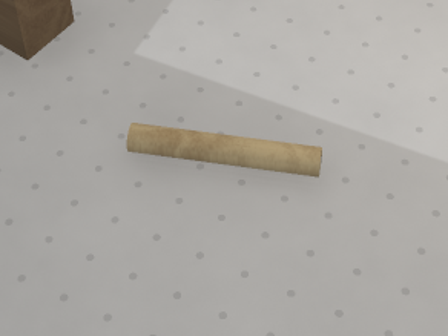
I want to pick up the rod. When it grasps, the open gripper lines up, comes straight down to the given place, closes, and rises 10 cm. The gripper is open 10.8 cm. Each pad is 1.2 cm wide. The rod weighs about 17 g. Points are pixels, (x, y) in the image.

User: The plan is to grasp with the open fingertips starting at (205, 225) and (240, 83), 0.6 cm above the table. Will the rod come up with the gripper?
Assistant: Yes
